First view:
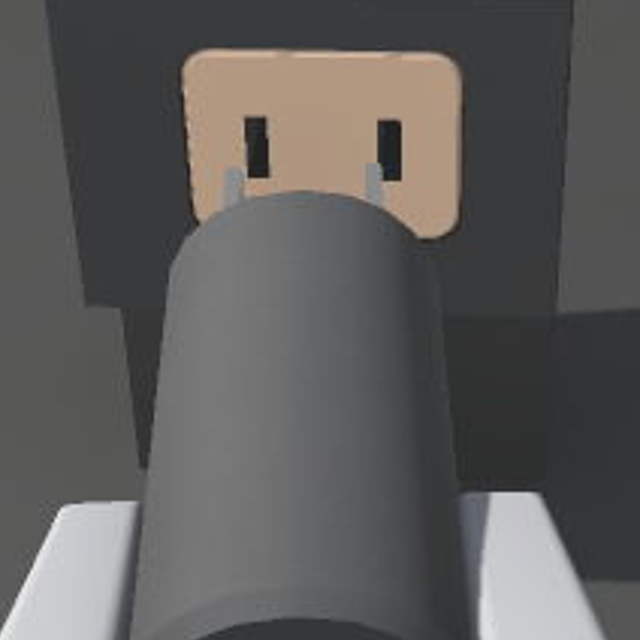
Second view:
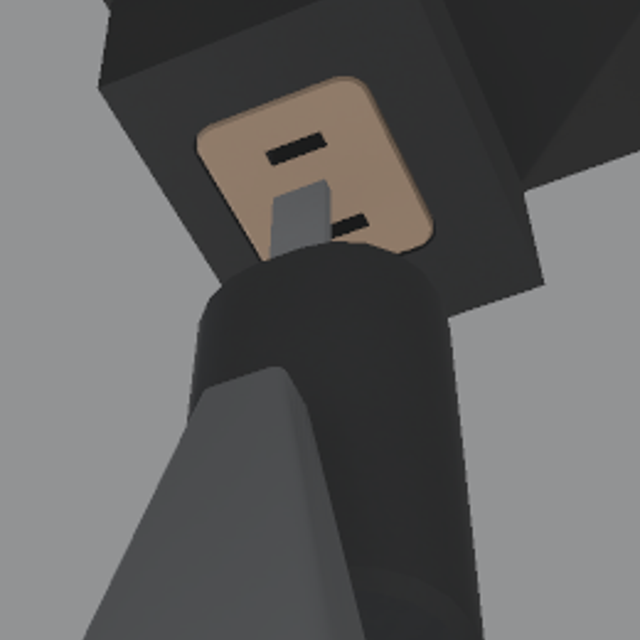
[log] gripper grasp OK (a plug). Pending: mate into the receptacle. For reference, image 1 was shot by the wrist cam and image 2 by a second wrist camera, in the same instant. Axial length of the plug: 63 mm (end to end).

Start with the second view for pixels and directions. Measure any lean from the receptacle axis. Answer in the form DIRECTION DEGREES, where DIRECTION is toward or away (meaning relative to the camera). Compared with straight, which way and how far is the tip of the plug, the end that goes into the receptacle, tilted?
away 5
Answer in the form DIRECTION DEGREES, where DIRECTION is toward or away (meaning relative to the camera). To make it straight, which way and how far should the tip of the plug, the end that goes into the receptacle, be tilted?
toward 5
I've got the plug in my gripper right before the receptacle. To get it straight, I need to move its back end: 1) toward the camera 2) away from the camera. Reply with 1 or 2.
2
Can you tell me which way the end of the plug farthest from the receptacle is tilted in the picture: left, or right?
Left
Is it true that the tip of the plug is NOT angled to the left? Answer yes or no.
yes
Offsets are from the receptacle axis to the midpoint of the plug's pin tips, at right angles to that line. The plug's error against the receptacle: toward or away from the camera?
Away
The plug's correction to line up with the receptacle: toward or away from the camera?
Toward
